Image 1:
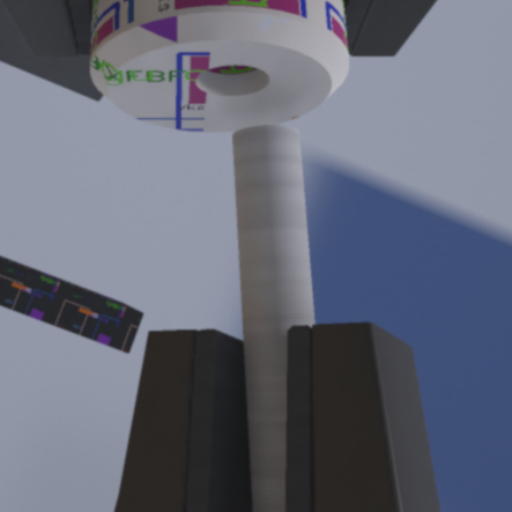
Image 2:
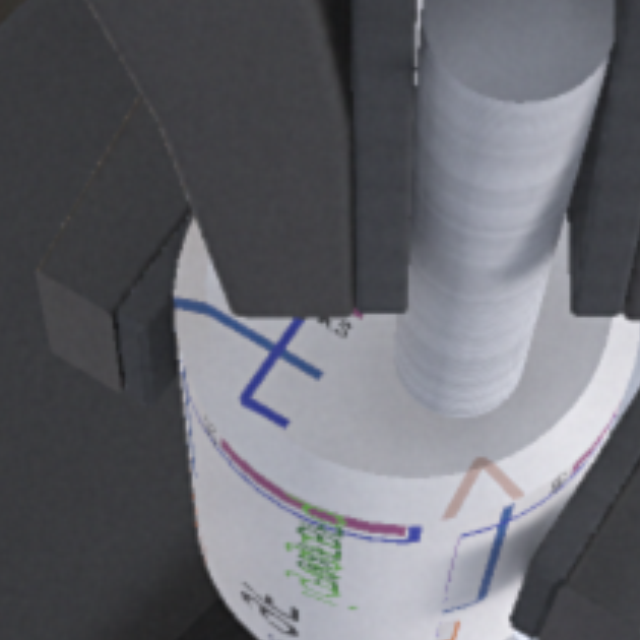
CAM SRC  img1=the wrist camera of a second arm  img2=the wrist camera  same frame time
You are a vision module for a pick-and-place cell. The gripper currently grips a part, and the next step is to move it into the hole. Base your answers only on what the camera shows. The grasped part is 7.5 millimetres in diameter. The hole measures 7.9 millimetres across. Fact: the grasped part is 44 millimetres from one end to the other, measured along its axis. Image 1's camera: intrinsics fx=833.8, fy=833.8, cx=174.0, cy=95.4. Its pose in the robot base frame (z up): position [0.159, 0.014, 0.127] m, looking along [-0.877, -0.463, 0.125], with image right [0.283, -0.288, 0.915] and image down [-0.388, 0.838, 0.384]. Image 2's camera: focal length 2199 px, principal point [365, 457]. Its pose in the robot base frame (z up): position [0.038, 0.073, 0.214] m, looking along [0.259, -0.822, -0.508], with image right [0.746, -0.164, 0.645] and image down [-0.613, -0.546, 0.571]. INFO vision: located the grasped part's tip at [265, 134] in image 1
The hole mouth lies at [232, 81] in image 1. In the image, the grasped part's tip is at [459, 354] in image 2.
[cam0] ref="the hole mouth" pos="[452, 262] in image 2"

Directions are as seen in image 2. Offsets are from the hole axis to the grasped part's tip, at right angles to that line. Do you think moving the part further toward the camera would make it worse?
Yes
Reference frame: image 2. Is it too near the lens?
Yes
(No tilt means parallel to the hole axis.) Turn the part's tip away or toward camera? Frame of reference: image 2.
toward
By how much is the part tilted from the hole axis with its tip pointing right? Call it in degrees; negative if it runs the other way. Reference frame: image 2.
0
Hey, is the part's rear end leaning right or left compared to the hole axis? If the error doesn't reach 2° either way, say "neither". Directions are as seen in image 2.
neither
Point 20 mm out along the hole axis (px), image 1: [238, 268]
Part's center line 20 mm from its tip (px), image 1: [278, 318]
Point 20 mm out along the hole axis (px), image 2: [481, 94]
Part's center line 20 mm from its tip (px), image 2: [480, 231]
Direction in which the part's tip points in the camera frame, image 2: [-0.01, 0.25, 0.97]
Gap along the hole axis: 3.5 mm
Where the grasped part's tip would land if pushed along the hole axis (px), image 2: [454, 378]
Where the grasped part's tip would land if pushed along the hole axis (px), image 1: [264, 104]
